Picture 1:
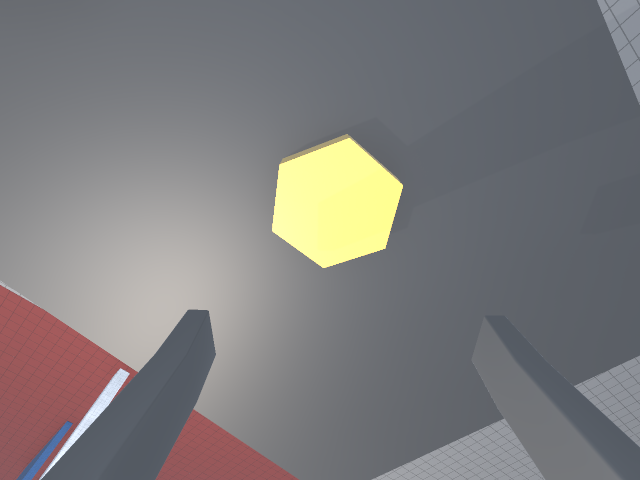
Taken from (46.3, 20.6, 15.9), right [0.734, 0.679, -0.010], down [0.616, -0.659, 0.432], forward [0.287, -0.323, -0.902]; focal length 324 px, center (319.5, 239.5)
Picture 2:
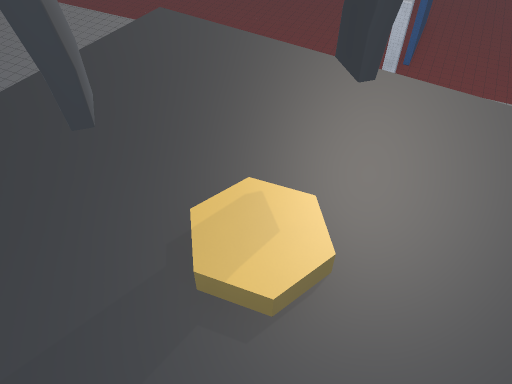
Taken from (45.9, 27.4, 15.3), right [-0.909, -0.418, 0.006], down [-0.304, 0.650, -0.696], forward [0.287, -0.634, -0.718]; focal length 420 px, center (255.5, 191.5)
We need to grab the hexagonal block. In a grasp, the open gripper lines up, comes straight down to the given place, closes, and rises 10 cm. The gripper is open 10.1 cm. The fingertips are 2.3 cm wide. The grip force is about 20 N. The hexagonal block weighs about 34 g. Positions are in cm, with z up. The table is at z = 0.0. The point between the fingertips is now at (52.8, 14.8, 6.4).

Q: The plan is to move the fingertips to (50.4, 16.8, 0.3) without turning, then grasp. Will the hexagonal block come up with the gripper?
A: Yes.
